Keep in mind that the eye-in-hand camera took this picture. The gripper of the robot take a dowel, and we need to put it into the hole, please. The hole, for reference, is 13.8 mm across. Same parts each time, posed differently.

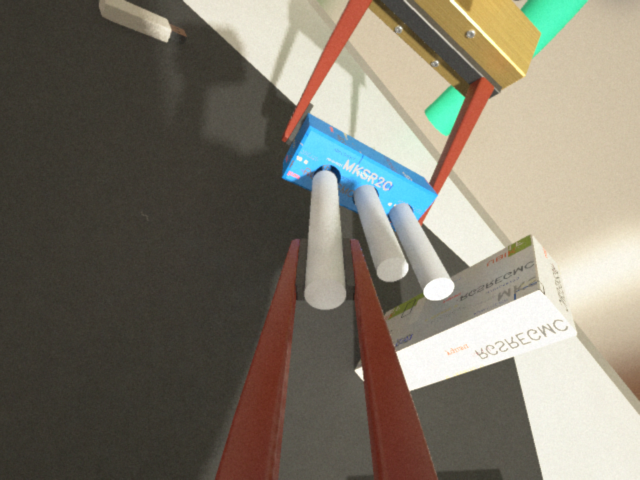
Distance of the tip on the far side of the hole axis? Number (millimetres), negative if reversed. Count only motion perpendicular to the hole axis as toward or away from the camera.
0

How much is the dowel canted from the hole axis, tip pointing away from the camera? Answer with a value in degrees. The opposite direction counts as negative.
3

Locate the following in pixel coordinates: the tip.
(324, 182)

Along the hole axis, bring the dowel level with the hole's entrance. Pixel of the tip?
(323, 177)

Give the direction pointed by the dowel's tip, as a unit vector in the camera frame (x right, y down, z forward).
[0.01, -0.55, 0.84]

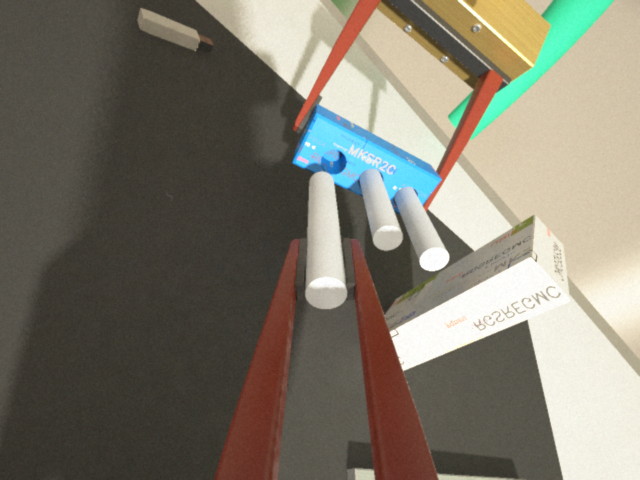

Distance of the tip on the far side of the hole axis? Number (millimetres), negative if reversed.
2

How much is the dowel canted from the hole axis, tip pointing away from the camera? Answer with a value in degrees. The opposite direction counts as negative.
1

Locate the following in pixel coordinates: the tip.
(321, 183)

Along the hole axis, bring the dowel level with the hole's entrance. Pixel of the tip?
(321, 167)

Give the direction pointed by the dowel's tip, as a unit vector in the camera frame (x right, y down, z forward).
[-0.01, -0.54, 0.84]

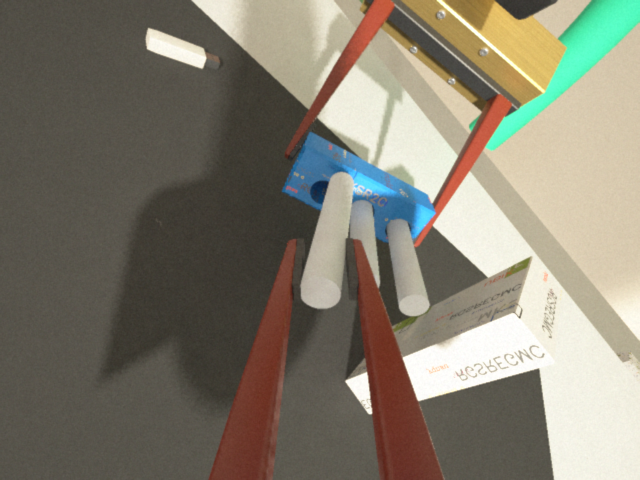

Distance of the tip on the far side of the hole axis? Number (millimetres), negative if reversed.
-10

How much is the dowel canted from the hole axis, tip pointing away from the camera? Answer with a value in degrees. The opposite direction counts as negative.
0

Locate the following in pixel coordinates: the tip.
(341, 183)

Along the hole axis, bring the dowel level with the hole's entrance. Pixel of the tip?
(342, 176)

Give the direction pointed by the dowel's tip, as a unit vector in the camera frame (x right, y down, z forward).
[0.13, -0.53, 0.83]

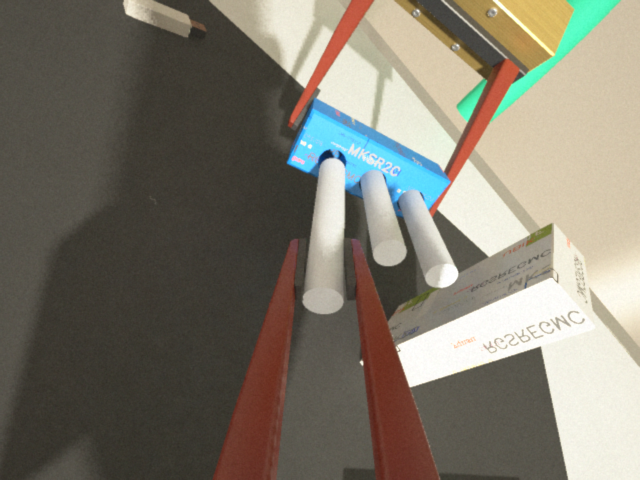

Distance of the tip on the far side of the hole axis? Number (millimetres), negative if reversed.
1

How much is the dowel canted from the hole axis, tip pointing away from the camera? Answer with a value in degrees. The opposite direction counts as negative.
-5

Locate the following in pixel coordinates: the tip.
(332, 169)

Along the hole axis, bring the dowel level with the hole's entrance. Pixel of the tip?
(332, 164)

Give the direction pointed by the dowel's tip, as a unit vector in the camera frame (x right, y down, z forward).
[0.06, -0.64, 0.76]
